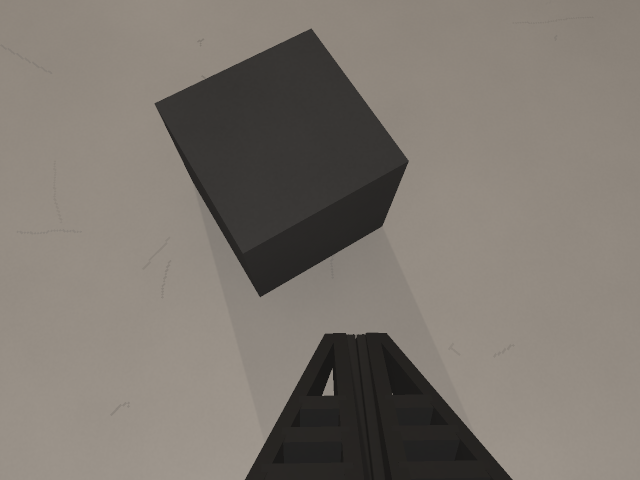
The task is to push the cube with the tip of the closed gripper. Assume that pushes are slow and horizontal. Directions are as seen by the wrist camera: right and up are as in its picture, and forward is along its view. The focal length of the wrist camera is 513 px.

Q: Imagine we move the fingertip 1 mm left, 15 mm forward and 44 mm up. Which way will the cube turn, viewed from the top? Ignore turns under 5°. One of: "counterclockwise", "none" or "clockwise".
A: counterclockwise

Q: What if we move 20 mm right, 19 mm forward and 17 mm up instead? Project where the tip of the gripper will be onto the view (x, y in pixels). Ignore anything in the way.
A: (433, 257)
